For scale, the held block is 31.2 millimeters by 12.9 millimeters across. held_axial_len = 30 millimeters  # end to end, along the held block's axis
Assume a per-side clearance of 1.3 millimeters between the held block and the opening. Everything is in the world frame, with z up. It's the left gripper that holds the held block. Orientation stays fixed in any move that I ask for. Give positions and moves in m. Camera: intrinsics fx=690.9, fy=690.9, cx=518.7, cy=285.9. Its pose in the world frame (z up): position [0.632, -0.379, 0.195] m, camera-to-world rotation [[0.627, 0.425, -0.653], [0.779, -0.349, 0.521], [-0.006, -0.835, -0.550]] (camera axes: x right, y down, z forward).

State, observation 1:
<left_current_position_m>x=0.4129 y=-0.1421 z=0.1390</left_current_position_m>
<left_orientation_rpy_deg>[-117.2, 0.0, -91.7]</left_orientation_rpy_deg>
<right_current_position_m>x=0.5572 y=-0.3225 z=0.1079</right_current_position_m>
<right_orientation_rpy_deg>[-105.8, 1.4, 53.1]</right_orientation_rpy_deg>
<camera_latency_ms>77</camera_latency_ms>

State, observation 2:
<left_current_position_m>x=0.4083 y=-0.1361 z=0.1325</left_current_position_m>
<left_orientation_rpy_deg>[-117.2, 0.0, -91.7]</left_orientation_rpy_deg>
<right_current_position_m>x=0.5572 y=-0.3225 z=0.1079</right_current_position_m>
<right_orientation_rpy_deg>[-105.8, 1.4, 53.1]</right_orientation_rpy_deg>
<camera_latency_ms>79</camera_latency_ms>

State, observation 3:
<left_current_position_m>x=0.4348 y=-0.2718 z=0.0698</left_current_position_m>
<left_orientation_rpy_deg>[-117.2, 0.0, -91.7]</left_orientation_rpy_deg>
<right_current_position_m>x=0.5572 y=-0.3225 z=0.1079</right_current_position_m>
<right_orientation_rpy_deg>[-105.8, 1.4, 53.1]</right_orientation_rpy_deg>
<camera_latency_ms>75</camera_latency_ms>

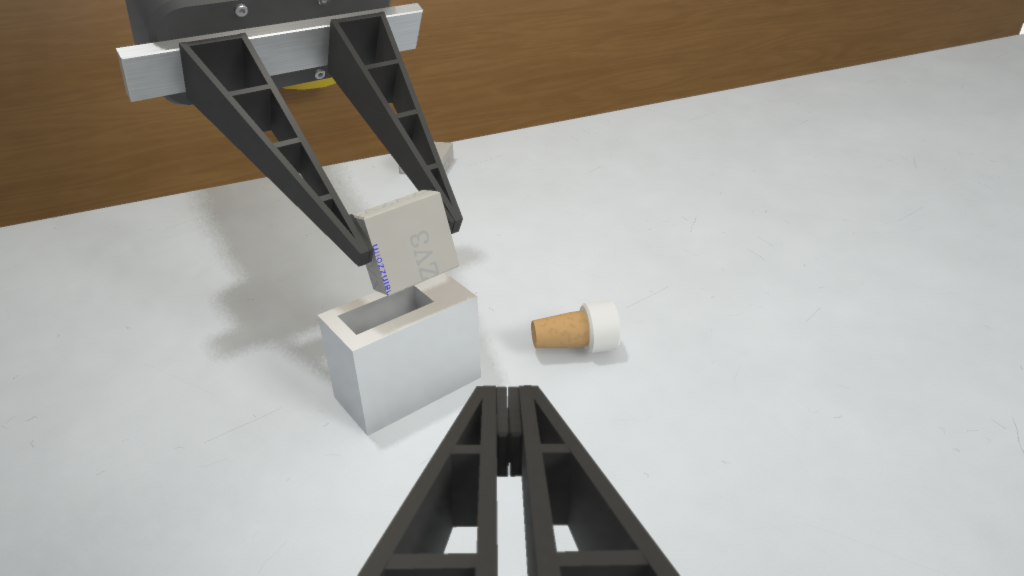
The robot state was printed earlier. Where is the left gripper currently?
x=0.4348 y=-0.2718 z=0.0698
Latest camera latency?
75 ms
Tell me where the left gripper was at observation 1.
x=0.4129 y=-0.1421 z=0.1390
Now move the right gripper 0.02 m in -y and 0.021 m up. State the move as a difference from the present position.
x=0.0000 y=-0.0200 z=0.0210
